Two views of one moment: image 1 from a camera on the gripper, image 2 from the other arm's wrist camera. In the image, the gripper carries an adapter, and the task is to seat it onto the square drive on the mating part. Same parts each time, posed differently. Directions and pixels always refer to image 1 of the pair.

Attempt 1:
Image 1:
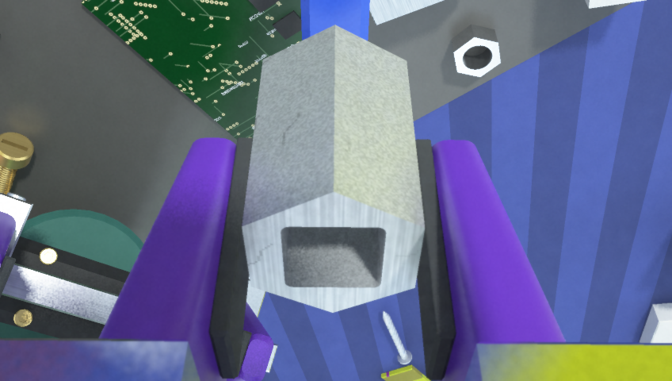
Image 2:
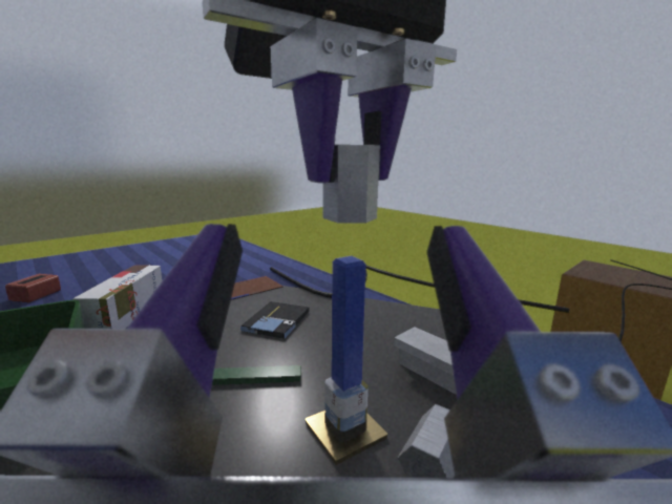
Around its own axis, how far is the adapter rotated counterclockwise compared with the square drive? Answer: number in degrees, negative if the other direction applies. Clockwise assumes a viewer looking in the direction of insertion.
0
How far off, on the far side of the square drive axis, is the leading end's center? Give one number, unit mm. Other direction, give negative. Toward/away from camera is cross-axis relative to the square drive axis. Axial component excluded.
0
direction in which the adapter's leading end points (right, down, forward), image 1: [0.00, -0.74, 0.67]
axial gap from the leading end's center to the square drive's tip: 21 mm

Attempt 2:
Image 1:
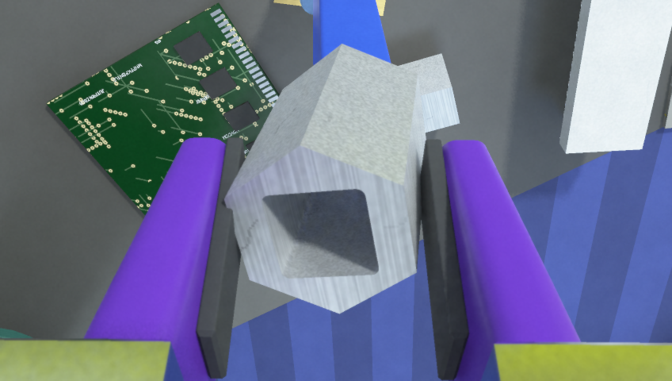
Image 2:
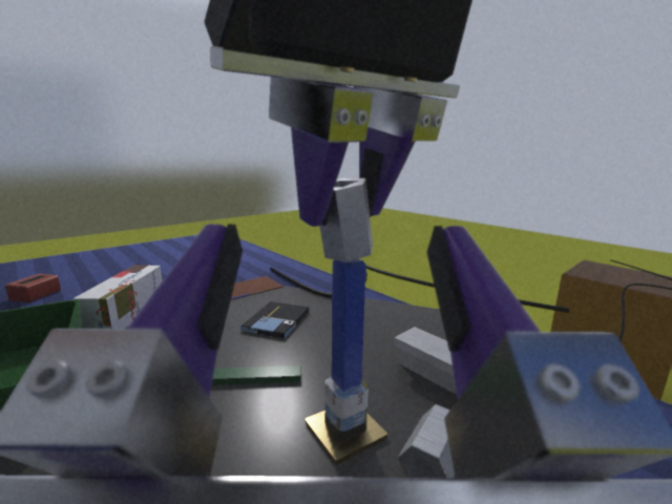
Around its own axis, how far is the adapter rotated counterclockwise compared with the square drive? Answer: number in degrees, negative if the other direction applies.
+18
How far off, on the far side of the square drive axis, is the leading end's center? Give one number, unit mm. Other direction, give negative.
0
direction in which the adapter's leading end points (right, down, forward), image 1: [0.15, -0.53, 0.83]
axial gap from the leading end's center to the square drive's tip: 4 mm

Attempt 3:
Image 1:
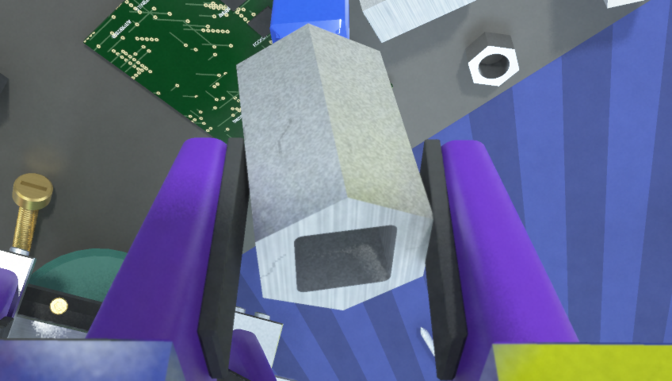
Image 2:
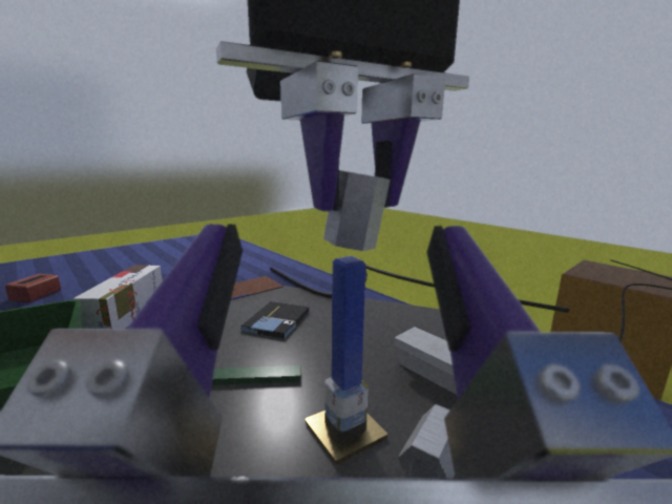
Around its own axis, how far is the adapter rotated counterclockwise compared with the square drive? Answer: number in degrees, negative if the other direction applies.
-5
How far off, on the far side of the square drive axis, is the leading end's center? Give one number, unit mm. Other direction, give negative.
0
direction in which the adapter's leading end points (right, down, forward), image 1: [-0.16, -0.76, 0.63]
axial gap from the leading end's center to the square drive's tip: 8 mm

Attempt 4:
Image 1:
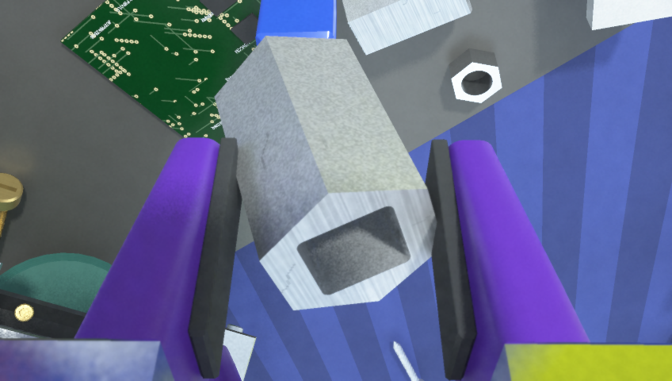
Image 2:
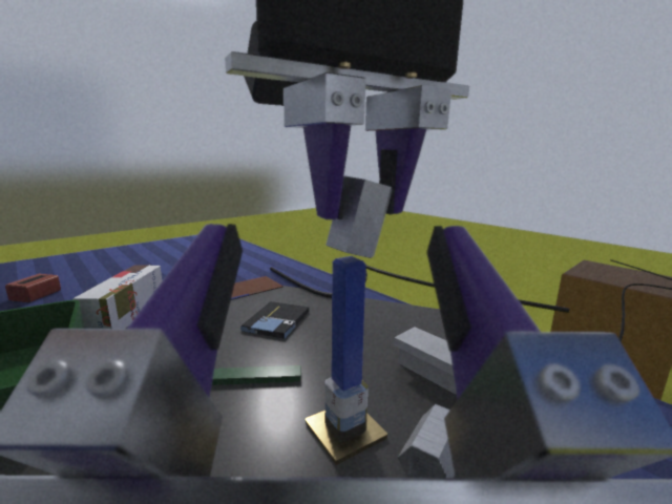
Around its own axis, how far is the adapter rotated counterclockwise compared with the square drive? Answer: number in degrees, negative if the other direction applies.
+15
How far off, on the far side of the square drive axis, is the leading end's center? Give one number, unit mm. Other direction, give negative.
+2
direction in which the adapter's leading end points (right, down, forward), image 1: [-0.29, -0.69, 0.66]
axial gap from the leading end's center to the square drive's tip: 5 mm

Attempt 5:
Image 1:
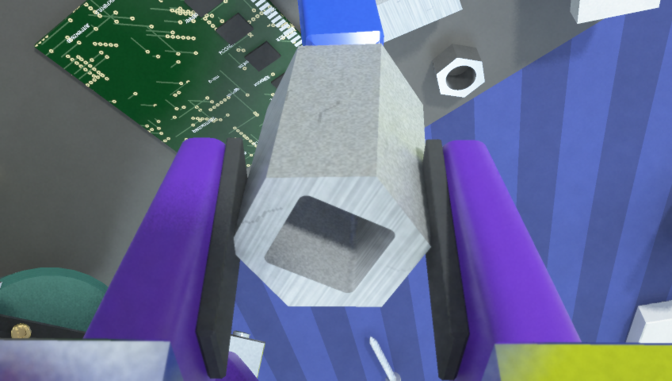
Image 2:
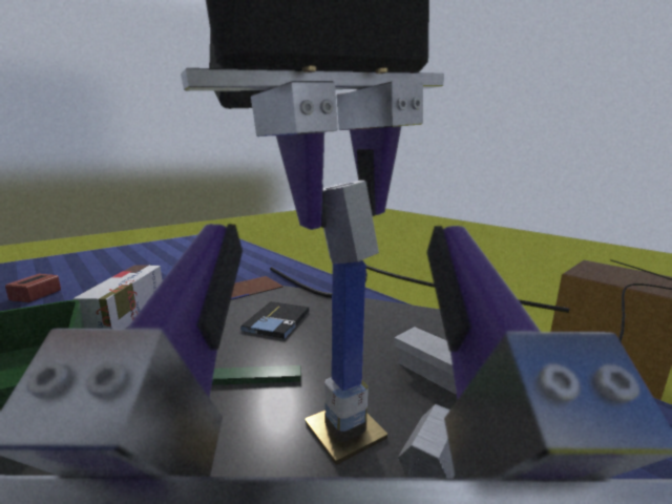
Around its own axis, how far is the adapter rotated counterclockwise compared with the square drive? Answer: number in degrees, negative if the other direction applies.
-26
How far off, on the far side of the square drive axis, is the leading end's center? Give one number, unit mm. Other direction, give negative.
+4
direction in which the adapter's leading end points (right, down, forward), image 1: [0.07, -0.63, 0.78]
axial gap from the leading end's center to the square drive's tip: 3 mm
